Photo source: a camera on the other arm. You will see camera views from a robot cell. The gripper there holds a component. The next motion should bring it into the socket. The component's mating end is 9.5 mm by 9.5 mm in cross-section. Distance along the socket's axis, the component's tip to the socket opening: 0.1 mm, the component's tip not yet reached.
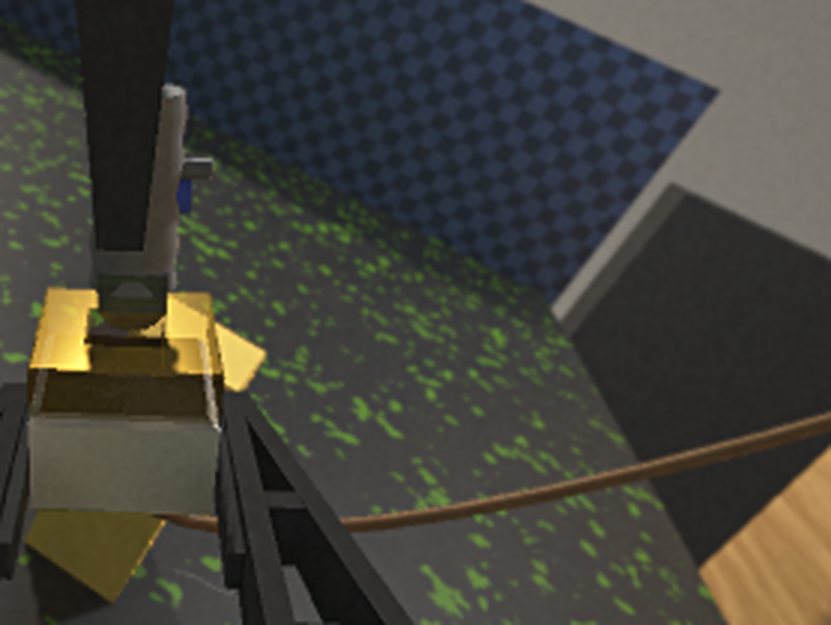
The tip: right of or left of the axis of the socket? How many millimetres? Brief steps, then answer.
Tip at [131, 323], socket at [126, 327]
Gap along the axis ≈ 0.1 mm
Pushed straight in, it lands at [131, 323]
Its miss has a component of 4.4 px right
Scale that way ≈ 7.04 px/mm
Offset = 4.4 / 7.04 = 0.6 mm
Final answer: 0.6 mm right

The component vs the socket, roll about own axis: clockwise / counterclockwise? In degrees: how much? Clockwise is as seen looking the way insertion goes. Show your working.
Across its tip, its midline runs from [116, 322] to [146, 323]
Matched to the socket, that would run from [116, 322] to [146, 323]
So it's rolled about 0°
Final answer: 0°

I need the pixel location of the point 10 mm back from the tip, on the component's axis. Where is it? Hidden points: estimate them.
[133, 258]

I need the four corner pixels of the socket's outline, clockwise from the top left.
[91, 309], [163, 311], [165, 346], [87, 343]

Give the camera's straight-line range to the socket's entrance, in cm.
11.4 cm
